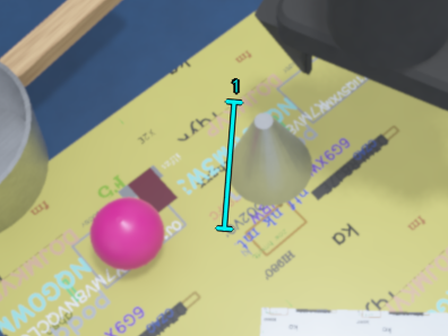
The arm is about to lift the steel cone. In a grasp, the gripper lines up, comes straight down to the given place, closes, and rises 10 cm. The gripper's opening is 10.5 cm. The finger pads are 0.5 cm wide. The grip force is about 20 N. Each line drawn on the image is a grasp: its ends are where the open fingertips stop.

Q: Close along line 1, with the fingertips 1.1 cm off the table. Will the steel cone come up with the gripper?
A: No
